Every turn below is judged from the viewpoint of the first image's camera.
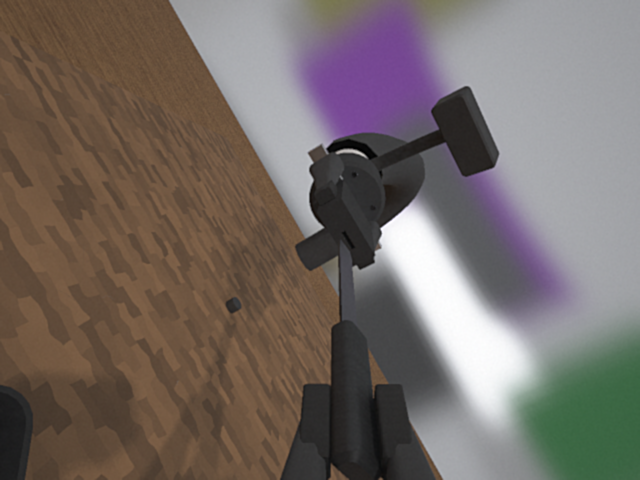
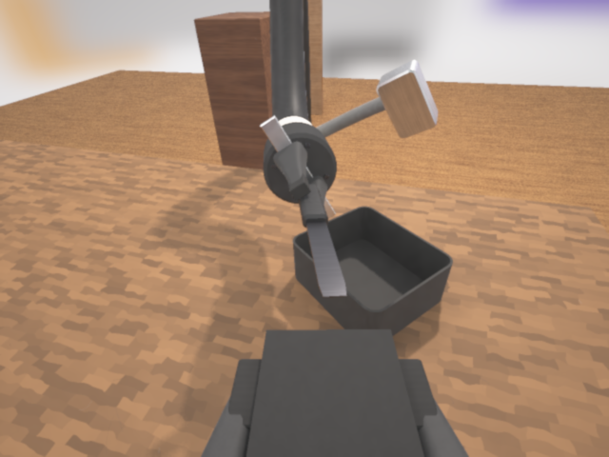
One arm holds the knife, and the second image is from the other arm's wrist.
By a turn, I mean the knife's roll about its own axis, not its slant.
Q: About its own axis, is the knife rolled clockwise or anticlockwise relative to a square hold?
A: Anticlockwise
